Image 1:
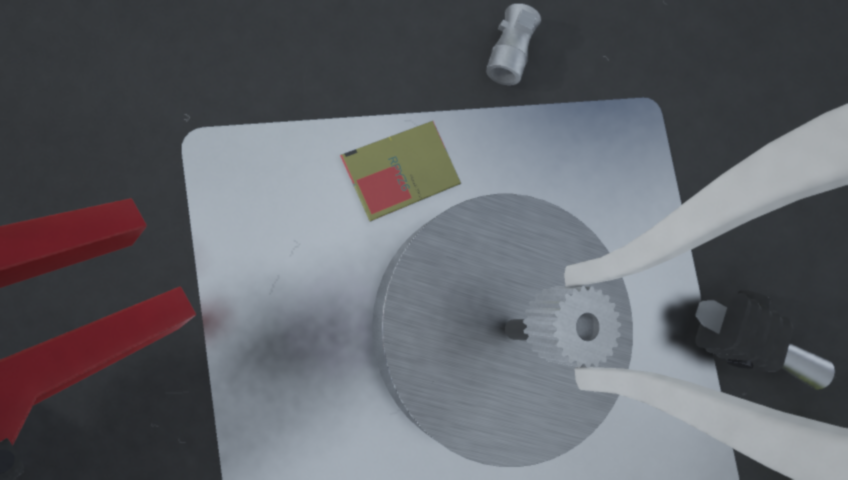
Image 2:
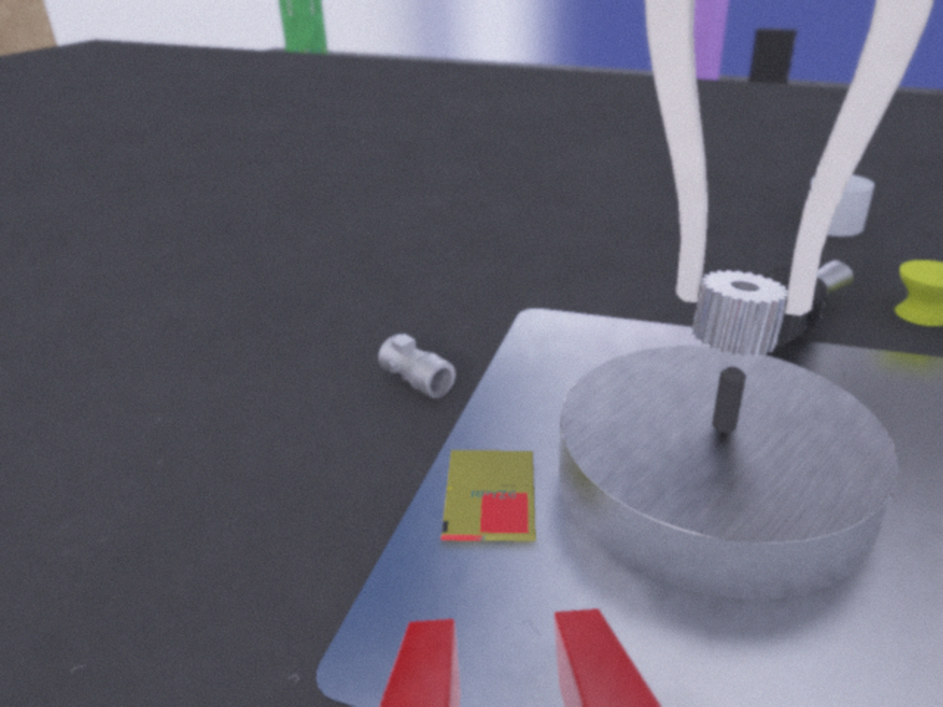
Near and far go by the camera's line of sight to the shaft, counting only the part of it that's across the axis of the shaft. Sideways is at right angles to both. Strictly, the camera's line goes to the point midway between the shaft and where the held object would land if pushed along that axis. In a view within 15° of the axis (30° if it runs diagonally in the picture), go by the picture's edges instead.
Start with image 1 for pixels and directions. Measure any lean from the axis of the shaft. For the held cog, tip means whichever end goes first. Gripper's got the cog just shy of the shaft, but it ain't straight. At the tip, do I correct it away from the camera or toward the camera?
Away

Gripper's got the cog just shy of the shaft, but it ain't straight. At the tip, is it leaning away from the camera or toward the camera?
Toward

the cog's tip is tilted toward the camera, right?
yes

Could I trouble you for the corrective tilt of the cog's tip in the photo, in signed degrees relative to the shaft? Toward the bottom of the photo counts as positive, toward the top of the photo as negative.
+3°

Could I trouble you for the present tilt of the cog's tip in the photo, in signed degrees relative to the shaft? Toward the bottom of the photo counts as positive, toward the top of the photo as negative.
-3°

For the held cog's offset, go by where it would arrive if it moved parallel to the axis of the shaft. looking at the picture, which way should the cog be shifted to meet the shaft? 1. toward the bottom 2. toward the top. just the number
1

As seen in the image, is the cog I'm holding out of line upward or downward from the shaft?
upward

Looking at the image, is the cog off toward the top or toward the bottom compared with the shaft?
It's off toward the top of the image.

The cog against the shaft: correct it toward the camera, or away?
toward the camera
